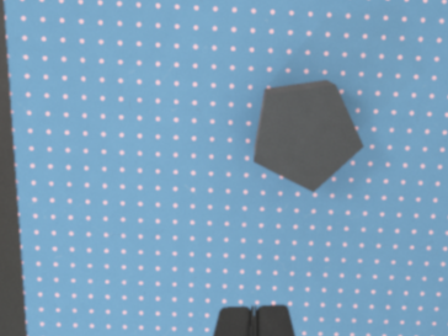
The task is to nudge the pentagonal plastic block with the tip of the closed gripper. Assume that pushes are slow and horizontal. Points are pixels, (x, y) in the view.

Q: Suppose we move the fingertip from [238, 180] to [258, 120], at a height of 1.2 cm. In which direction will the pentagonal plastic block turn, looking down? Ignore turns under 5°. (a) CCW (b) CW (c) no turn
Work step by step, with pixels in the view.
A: In the view, it goes mostly up.
The center of mass is at [303, 131].
The push's line passes left of the center of mass.
Pushing up, left of the center of mass, turns it clockwise.
Answer: b
